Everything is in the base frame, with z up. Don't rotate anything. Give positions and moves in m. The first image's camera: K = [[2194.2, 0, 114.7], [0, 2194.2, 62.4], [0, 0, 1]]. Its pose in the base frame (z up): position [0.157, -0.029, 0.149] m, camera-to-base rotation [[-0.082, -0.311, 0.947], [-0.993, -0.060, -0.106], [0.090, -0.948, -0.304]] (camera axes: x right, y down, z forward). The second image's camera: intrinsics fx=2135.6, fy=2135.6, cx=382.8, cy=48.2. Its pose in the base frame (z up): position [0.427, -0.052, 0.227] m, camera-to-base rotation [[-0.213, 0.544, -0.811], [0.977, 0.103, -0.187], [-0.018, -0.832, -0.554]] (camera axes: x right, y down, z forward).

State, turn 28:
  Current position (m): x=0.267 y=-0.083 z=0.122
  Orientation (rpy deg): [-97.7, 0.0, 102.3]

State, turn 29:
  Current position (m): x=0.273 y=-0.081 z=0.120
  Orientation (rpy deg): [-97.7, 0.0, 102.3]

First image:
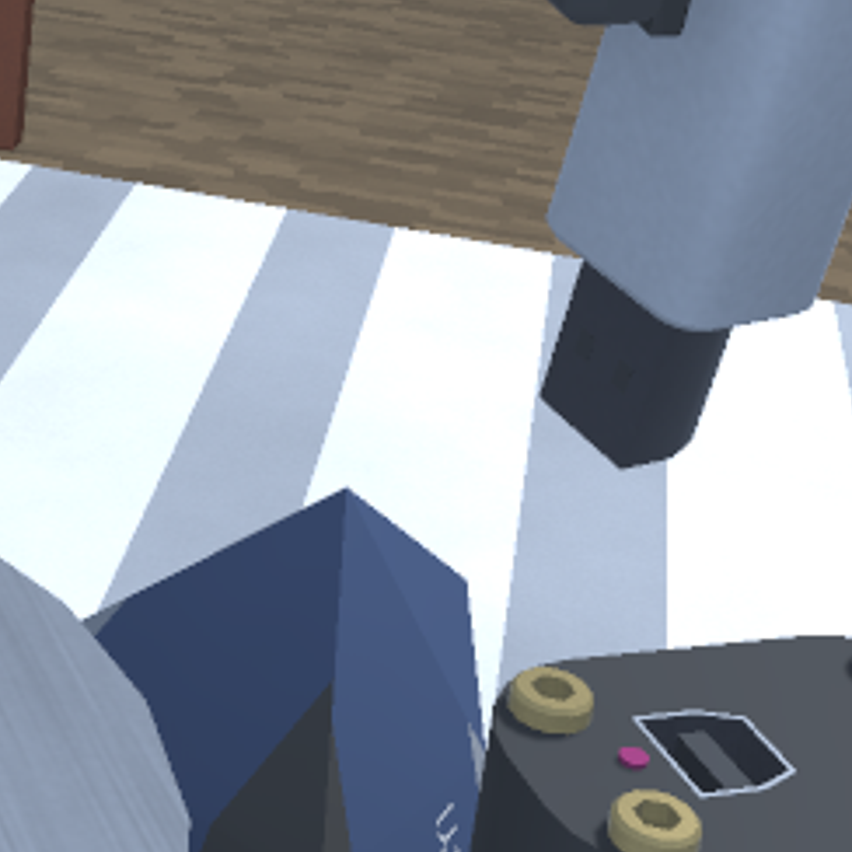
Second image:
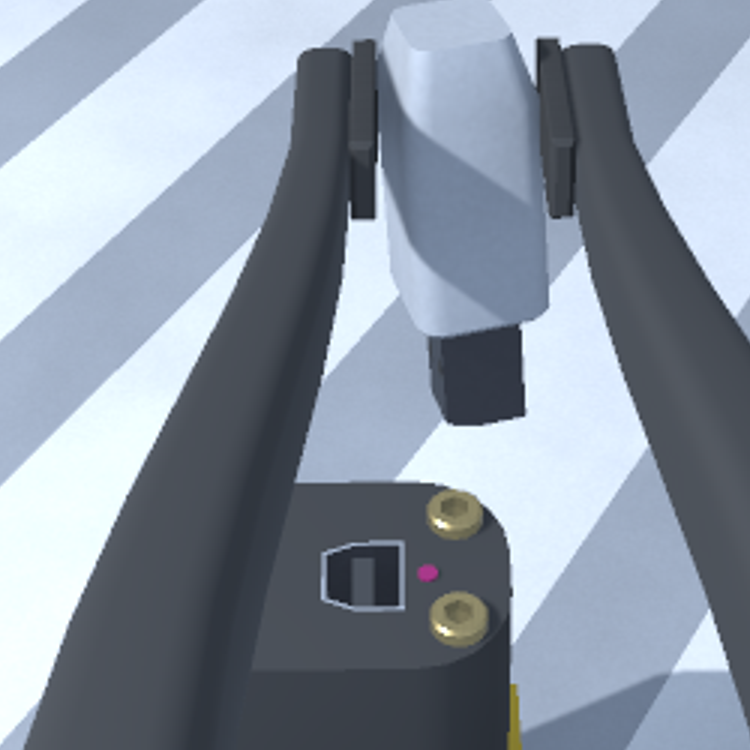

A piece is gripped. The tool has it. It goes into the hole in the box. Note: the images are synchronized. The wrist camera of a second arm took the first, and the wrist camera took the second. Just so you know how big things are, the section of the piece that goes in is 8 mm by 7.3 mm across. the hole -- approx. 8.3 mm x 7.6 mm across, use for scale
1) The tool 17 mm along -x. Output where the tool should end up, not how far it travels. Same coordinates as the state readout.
x=0.256 y=-0.081 z=0.120
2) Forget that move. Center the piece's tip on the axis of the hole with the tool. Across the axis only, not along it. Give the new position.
x=0.274 y=-0.092 z=0.120
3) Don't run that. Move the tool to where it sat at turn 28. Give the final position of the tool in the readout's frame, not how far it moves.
x=0.267 y=-0.083 z=0.122
